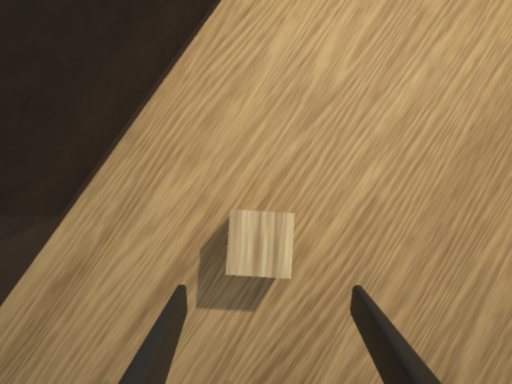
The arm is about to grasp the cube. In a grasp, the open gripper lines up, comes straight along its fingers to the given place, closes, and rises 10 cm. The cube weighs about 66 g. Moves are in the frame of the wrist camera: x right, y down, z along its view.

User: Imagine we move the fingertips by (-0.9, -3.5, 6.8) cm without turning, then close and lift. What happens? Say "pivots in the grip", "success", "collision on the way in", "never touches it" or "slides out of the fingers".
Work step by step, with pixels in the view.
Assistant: Open fingertips: (197, 216) and (309, 217)
Their height above the table: 5.4 cm
Way in: clear.
Between the pads: nothing. They close 0.4 cm short of it.
Answer: never touches it
